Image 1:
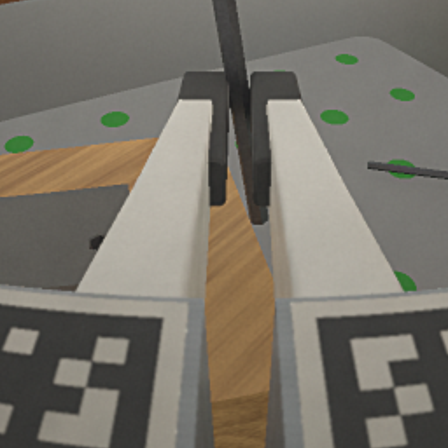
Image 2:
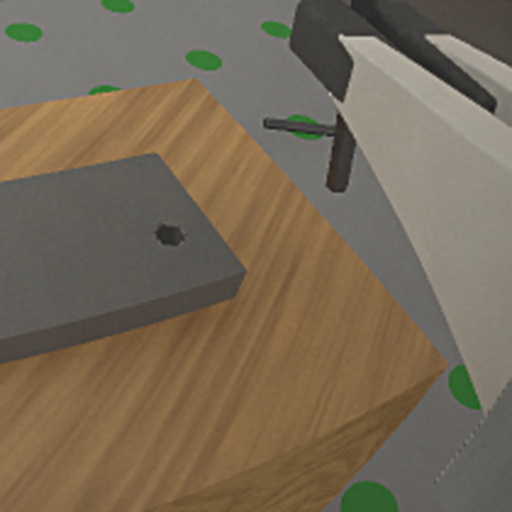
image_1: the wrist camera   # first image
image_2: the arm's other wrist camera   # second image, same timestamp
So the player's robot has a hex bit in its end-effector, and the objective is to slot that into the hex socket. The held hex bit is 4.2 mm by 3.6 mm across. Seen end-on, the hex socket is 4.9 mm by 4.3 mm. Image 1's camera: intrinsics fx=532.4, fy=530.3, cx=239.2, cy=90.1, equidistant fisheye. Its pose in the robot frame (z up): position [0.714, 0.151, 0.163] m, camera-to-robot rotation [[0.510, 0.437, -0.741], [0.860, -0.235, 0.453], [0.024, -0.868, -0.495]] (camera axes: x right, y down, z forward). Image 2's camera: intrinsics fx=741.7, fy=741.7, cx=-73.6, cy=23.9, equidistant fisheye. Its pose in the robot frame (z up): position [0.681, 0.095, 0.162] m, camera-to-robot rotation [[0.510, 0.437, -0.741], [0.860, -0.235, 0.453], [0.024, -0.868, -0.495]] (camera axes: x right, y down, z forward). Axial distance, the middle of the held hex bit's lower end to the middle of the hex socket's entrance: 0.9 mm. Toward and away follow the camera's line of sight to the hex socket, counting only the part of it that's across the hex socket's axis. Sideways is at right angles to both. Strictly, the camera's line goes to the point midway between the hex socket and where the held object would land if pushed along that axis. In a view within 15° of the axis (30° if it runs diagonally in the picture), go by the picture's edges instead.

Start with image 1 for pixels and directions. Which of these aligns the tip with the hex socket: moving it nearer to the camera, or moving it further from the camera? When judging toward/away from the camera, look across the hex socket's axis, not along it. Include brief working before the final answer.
Image 1: tip at (259, 220), hex socket at (100, 242)
Image 2: tip at (336, 187), hex socket at (170, 233)
Let g be the gap along the axis, d the offset away from image 1's camera, and s the offset to the right in image 1
s ≈ 33.4 mm
In image 1 it looks -2.3 mm out along the axis: 0.71 g + 0.69 d - 0.15 s = -2.3
In image 2 it looks 25.7 mm across the axis (right is positive): -0.57 d + 0.82 s = 25.7
Solving: g = 0.9 mm, d = 3.0 mm
Final answer: nearer
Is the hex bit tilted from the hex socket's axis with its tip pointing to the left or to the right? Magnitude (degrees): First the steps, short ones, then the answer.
Tip at (259, 220)
30 mm back along its center line: (238, 92)
If it were straight, that would be at (266, 97)
The difference has a component of 25.3 px to the left
At about 5.48 px/mm, that's 25.3 / 5.48 = 4.6 mm
Its tail end leans asin(4.6 / 30) = 9° that way, so its tip points to the right
Final answer: 9° right
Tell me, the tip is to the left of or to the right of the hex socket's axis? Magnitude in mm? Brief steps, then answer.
Tip at (259, 220), hex socket at (100, 242)
Gap along the axis ≈ 0.9 mm
Pushed straight in, it lands at (259, 223)
Its miss has a component of 161.2 px to the right
Scale that way ≈ 4.83 px/mm
Offset = 161.2 / 4.83 = 33.4 mm
Final answer: 33.4 mm right
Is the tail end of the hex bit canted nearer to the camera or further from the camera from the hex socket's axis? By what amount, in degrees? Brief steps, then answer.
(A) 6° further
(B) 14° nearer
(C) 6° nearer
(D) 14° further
If it were straight, the hex bit would be seen about 46° from end-on
It's seen about 52° from end-on
Its tail end leans 52 - 46 = 6° further from the camera, so its tip points nearer to the camera
Final answer: A
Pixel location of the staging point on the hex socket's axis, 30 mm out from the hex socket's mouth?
(77, 119)
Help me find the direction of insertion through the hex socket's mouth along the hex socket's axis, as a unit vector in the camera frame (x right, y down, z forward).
[-0.02, 0.87, 0.50]
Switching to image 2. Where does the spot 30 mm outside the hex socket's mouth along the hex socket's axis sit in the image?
(219, 64)
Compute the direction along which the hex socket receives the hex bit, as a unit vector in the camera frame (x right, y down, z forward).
[-0.02, 0.87, 0.50]
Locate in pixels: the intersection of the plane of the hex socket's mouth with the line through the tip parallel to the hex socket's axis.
(334, 191)
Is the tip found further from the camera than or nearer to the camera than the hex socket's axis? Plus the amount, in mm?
24.7 mm further
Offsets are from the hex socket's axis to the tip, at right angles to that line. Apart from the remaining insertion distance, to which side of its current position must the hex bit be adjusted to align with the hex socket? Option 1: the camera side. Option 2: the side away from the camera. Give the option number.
1
